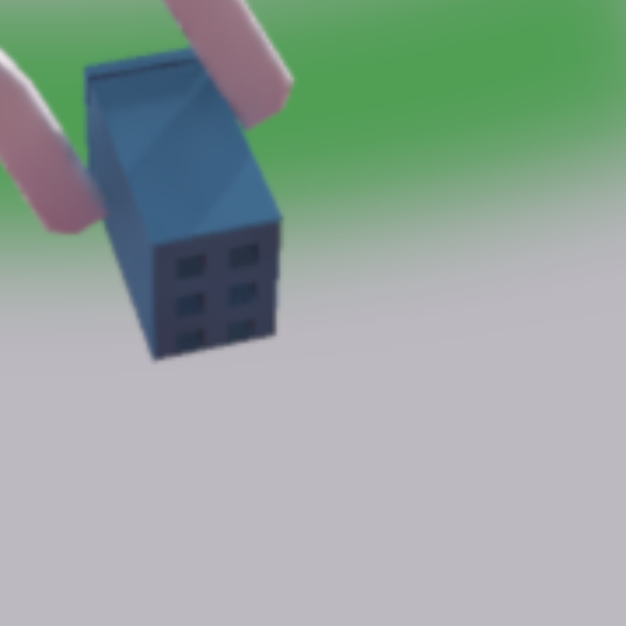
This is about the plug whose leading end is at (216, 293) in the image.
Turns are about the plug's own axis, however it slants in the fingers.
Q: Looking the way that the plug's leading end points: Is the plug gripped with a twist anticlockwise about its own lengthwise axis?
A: yes

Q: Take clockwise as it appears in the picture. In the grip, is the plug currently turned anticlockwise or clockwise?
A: clockwise

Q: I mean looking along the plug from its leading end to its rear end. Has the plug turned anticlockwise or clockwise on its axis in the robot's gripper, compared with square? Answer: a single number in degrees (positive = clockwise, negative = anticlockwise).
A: 28

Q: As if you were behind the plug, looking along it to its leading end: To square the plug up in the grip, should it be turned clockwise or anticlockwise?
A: clockwise
